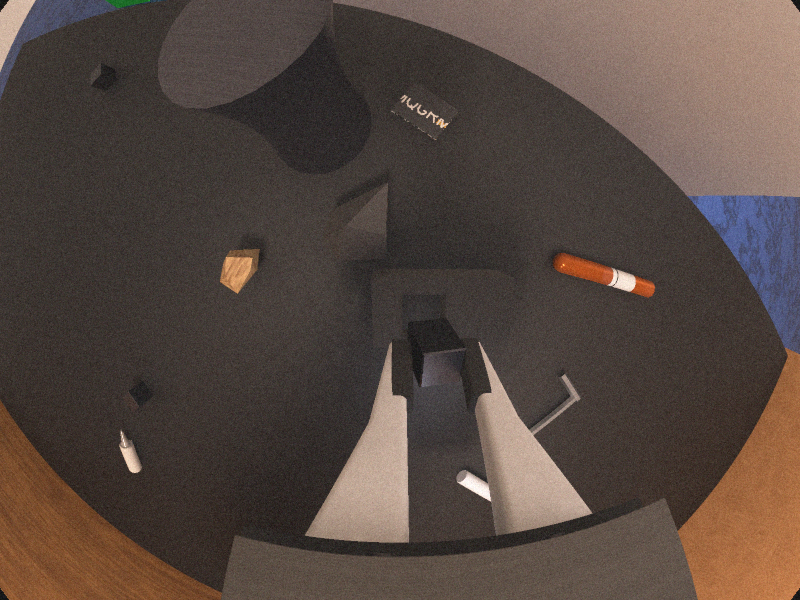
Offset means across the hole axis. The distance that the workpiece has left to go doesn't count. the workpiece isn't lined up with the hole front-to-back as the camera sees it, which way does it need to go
forward, toward the camera
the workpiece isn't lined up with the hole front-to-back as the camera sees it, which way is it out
back, away from the camera
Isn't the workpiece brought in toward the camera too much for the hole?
No
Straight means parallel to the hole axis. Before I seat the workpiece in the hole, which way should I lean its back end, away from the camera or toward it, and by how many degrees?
Toward the camera, by 18 degrees.
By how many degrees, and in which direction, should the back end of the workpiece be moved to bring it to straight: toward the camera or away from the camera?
18°, toward the camera
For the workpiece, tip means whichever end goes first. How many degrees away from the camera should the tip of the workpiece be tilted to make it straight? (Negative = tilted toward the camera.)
18°
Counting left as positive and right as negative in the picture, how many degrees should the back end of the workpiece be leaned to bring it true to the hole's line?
8°
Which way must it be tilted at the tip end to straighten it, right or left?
right
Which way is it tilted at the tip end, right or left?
left
